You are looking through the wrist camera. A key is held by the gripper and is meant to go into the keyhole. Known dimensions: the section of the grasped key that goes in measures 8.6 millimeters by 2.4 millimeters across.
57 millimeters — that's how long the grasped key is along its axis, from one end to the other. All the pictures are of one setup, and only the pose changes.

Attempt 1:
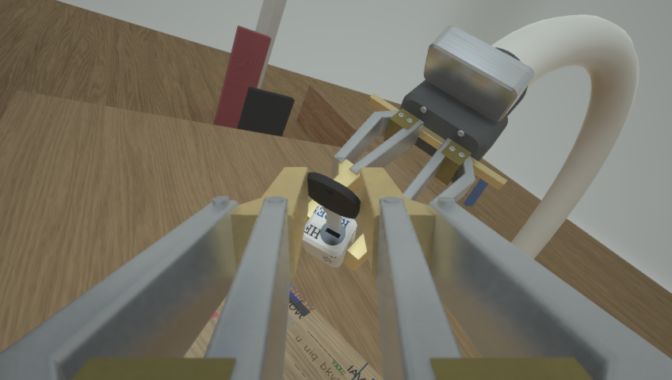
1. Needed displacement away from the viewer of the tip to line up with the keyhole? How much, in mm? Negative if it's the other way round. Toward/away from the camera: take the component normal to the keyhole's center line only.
0.0

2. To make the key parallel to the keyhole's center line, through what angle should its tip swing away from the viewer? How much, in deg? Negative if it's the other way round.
0

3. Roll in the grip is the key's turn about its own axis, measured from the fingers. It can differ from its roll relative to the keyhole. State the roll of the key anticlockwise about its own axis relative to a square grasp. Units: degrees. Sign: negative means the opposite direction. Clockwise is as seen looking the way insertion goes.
-30

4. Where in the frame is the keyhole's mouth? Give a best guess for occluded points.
x=332, y=233

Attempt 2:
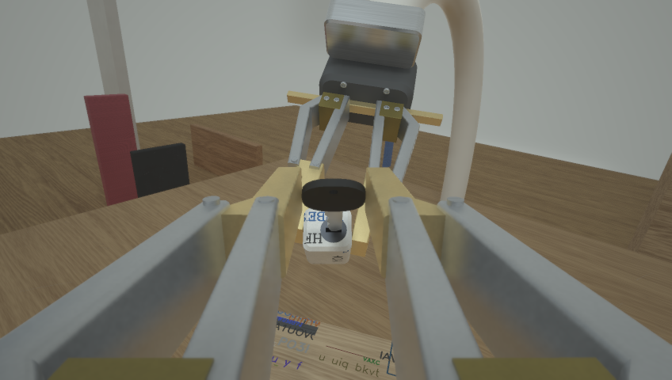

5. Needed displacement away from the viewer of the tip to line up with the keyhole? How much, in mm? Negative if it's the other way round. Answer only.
0.0

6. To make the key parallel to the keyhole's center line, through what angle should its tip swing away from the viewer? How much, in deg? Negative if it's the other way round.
0

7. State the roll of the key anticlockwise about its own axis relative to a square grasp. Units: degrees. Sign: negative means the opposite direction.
0

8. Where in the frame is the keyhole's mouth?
x=333, y=229

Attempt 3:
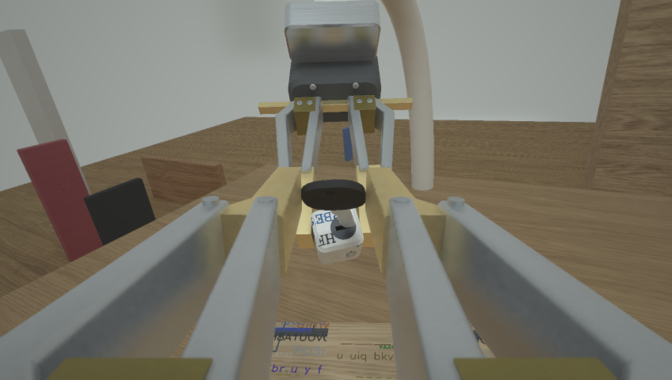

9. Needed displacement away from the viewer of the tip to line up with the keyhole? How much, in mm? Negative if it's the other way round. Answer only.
+0.8

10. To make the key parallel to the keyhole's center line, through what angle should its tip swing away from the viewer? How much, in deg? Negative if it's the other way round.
-3

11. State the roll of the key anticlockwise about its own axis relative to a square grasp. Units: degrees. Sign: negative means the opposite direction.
0

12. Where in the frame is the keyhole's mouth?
x=343, y=227

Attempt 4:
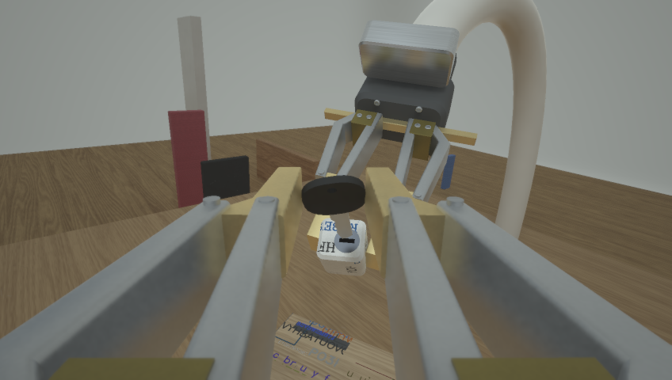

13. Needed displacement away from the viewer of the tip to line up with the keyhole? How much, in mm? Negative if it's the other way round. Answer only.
+1.3

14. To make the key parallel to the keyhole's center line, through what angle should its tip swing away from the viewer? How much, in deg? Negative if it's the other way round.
+2

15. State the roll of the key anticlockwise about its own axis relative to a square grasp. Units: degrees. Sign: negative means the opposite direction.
+5

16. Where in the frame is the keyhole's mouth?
x=346, y=240

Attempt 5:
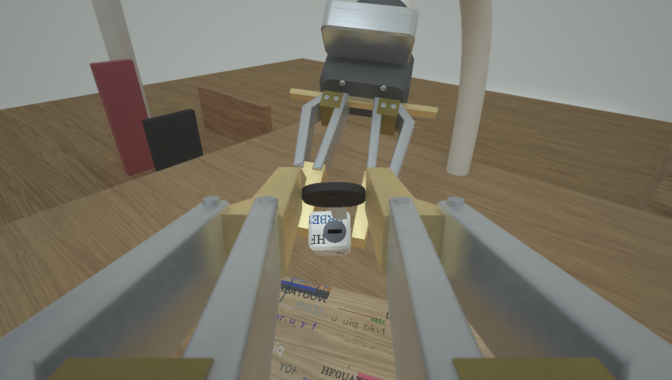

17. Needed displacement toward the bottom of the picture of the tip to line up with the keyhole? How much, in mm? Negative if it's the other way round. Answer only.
+2.1

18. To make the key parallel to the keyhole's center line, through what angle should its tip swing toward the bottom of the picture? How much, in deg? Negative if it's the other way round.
0

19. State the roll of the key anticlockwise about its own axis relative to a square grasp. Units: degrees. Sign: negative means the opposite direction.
0

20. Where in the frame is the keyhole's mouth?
x=334, y=231

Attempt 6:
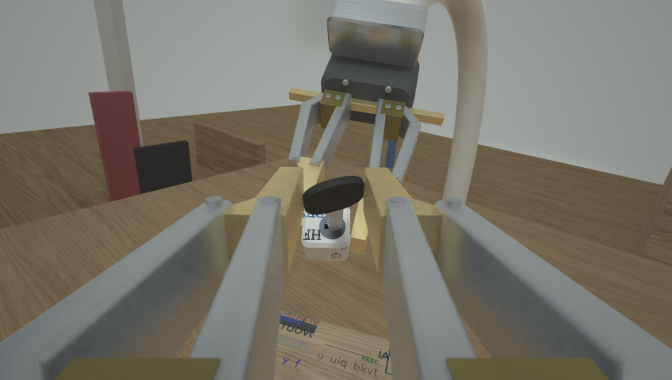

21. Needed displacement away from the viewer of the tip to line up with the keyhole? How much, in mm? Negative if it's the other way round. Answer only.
+1.7

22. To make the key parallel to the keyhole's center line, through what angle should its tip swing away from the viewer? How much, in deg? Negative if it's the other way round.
0

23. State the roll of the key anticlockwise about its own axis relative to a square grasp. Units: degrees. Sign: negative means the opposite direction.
+16

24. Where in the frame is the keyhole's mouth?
x=332, y=226

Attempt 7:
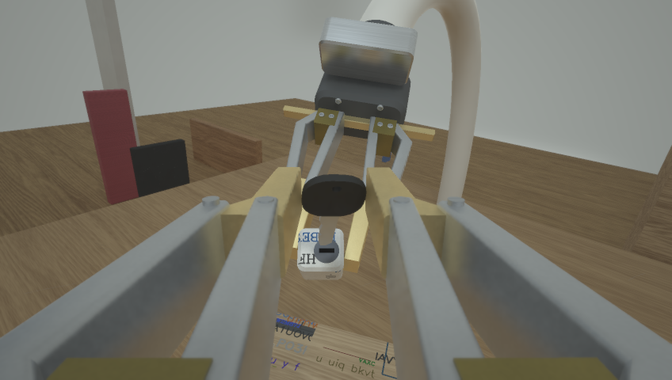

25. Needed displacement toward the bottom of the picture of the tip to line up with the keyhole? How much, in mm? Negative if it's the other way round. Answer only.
-0.2

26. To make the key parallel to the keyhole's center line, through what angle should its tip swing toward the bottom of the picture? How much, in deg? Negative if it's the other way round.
-12

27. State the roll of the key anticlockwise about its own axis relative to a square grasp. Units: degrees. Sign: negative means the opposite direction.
+4

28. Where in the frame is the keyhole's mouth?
x=326, y=250

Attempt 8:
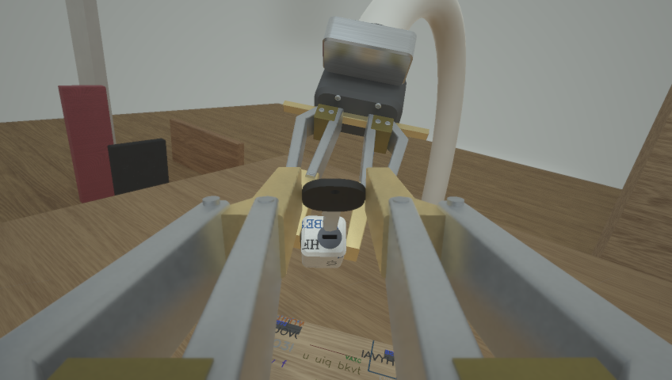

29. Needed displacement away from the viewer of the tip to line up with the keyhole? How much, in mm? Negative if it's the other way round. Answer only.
+1.6

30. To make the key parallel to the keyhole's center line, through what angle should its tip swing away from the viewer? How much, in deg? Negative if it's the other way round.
0

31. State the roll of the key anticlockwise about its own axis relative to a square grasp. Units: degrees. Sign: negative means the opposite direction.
0

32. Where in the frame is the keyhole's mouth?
x=329, y=236
